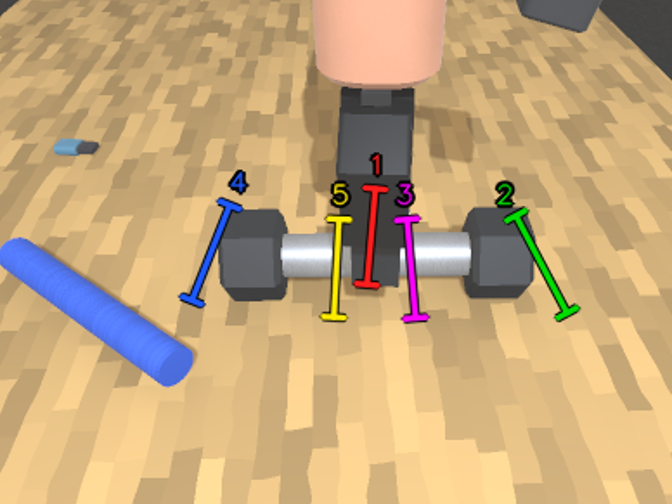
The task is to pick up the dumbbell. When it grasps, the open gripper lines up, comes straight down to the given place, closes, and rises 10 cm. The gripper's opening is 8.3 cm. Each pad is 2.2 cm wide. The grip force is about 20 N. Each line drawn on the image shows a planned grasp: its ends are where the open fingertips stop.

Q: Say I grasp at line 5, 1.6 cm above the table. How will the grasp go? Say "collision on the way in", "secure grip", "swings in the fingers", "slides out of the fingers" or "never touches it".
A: secure grip
